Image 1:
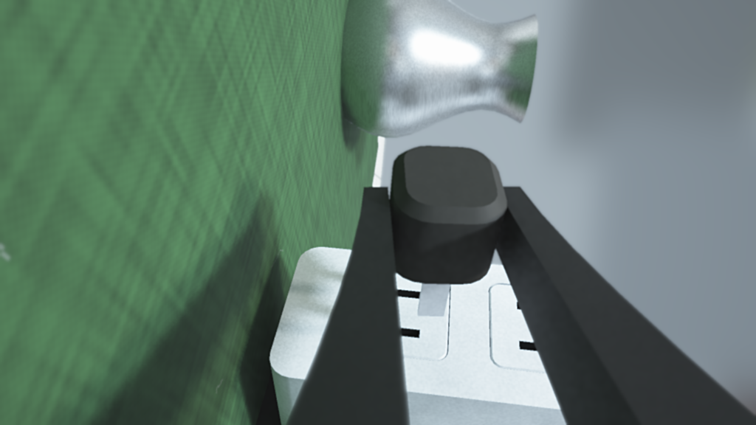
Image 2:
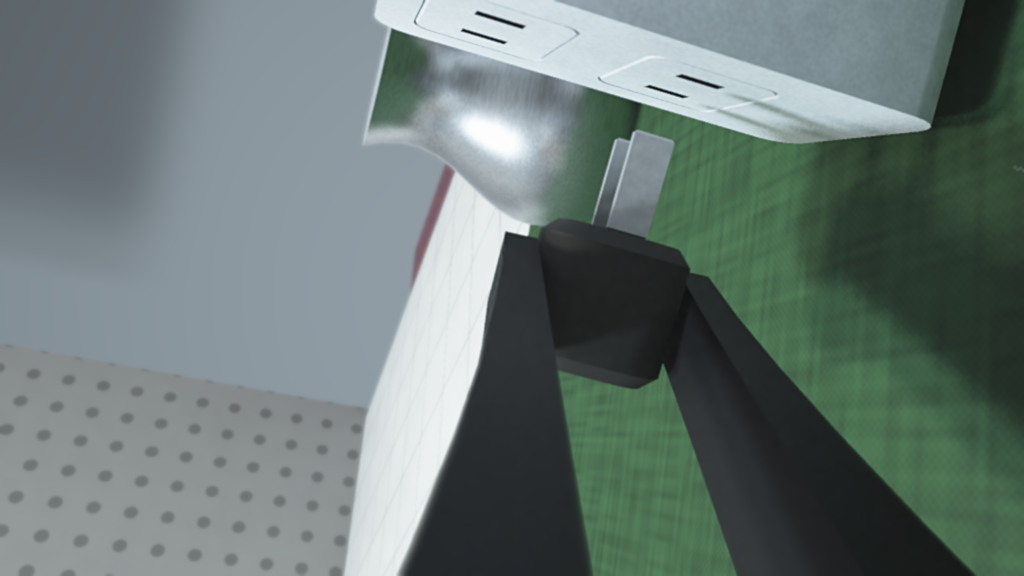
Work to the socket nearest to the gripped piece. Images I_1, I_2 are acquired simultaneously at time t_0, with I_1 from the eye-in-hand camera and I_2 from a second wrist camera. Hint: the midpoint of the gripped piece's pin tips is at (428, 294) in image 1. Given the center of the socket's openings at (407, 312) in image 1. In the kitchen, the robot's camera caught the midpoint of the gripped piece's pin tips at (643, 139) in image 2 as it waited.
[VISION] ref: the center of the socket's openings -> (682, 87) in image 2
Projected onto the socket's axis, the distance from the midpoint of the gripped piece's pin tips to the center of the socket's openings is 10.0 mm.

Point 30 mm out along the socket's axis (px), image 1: (414, 230)
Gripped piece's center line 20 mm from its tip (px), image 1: (438, 237)
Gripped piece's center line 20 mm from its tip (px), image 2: (609, 259)
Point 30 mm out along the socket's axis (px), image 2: (637, 266)
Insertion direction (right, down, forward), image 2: [0.23, -0.97, -0.06]
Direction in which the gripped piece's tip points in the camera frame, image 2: [0.27, -0.96, -0.06]
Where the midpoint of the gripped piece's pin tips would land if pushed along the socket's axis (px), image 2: (659, 77)
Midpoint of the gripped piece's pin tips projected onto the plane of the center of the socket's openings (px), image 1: (425, 319)

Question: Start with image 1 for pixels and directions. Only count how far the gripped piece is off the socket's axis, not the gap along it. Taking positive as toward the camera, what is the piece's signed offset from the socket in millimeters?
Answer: +2 mm

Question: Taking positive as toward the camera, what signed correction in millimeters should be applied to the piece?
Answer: -2 mm

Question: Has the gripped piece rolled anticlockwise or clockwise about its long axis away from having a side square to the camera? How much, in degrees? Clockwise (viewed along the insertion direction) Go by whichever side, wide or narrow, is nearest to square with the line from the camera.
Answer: 12 degrees anticlockwise

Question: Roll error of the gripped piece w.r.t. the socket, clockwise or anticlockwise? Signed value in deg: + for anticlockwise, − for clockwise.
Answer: 8

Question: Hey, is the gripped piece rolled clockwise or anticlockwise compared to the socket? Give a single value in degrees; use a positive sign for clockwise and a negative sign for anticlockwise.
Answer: -8

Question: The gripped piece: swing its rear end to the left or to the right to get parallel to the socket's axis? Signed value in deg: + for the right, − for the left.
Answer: -2

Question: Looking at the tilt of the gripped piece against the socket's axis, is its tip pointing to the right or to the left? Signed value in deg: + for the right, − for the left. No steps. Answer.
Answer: -2

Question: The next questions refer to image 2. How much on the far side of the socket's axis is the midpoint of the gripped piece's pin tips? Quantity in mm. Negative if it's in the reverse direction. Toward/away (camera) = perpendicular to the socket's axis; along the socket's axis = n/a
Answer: -3
